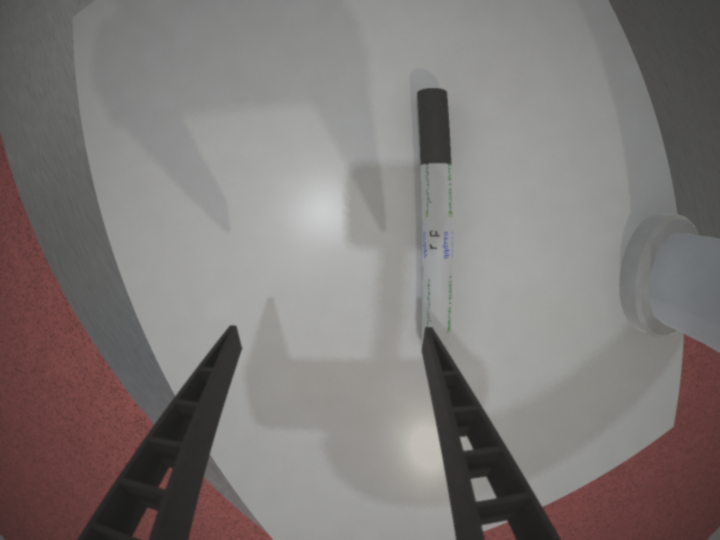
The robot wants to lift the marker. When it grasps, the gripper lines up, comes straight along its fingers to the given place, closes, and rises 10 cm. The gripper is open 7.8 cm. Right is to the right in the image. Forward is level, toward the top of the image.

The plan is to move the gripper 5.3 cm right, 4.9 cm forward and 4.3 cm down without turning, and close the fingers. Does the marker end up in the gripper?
Yes.
